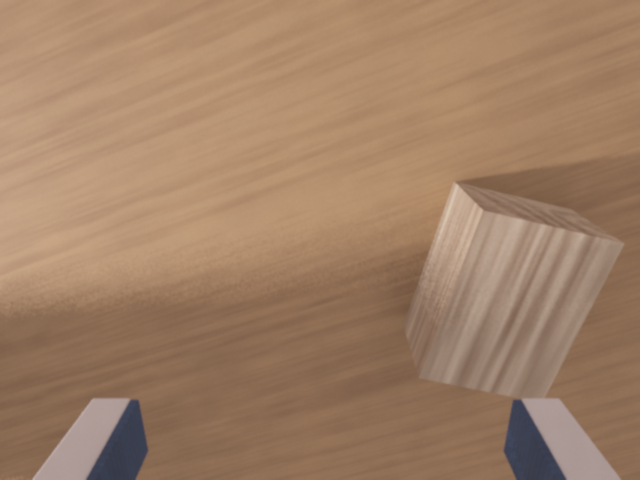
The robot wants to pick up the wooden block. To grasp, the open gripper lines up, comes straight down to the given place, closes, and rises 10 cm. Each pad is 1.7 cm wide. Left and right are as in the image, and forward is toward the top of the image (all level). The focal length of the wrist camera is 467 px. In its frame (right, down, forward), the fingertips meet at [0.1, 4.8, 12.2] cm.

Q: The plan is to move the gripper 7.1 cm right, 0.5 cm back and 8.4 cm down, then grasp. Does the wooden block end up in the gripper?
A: Yes
